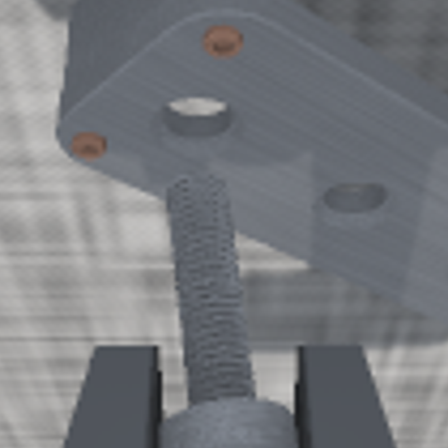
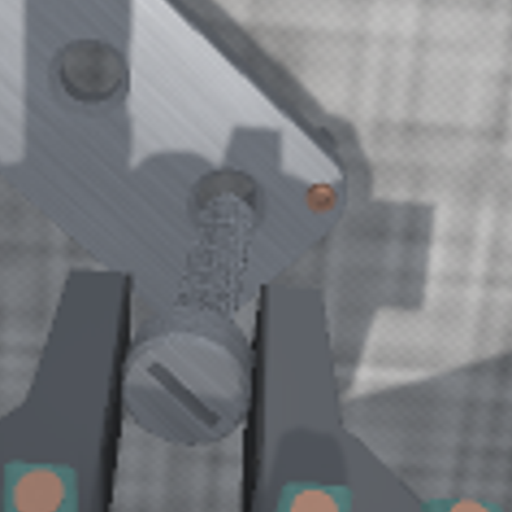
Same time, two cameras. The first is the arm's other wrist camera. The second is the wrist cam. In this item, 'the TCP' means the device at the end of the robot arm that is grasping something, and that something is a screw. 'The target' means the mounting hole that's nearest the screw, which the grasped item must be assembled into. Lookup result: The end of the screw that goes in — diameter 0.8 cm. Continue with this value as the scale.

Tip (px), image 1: [196, 189]
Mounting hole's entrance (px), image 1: [197, 128]
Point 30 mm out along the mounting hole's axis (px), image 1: [193, 341]
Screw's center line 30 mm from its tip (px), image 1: [223, 407]
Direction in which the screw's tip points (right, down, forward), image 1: [-0.12, -0.83, 0.54]
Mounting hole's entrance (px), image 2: [227, 205]
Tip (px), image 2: [227, 217]
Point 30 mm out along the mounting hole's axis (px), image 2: [223, 323]
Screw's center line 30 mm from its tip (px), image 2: [195, 348]
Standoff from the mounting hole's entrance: 7.7 mm
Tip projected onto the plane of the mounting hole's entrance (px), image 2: [228, 191]
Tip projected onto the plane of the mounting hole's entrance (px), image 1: [197, 139]
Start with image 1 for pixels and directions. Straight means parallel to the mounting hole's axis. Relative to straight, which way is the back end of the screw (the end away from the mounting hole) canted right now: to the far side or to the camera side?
Camera side
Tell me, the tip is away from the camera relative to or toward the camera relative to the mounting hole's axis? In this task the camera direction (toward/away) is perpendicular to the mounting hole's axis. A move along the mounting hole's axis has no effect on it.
Away
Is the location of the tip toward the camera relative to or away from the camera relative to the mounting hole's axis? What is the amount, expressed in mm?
Away, 2.4 mm
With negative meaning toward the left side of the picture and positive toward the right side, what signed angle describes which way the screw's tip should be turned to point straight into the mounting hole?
+7°
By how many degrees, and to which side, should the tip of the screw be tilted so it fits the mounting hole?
7° to the right
